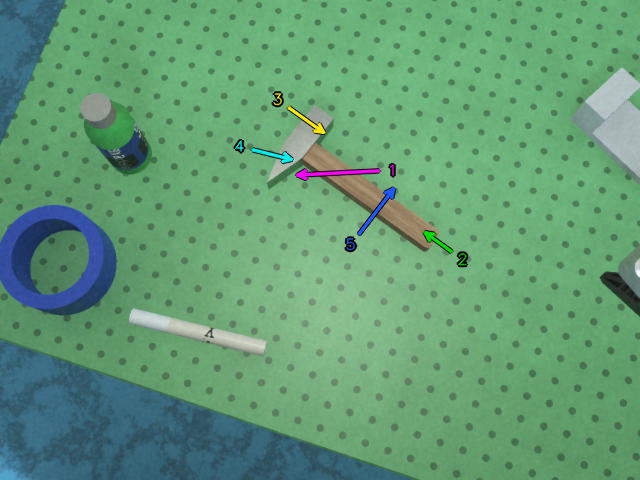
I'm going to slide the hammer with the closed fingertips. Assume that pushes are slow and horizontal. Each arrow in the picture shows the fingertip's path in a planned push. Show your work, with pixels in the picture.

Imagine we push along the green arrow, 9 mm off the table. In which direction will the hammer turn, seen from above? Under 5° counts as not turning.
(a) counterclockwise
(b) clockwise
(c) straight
Center of mass: (308, 149)
Path: (451, 251) to (425, 232)
Looking along the push, its line passes 1 mm right of the center of mass.
That leaves almost no lever to turn it.
Answer: c
